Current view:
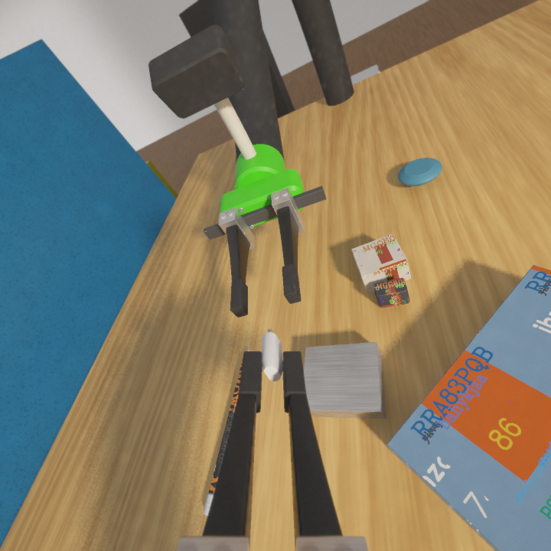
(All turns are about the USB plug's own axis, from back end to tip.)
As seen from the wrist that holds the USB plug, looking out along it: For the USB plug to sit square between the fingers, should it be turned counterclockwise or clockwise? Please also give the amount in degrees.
Clockwise, 28 degrees

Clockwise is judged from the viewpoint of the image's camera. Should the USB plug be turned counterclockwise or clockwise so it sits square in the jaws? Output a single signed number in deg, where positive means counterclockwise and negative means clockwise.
-28

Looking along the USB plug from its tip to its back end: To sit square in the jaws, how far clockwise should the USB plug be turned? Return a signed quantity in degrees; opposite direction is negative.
-28
